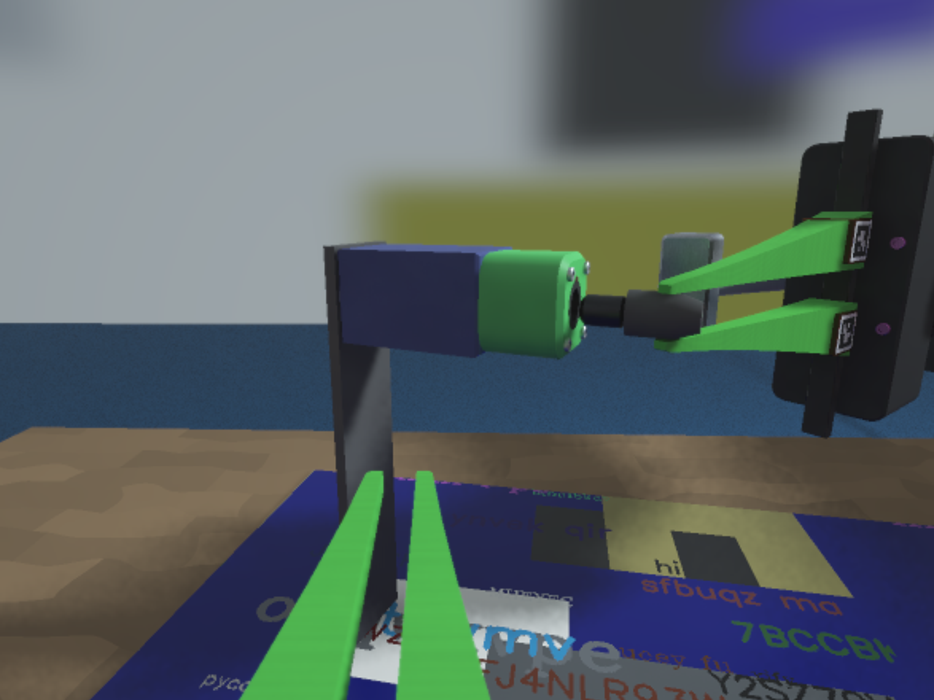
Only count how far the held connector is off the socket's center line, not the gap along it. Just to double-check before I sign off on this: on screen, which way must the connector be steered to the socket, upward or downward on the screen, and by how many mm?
Upward, 1 mm
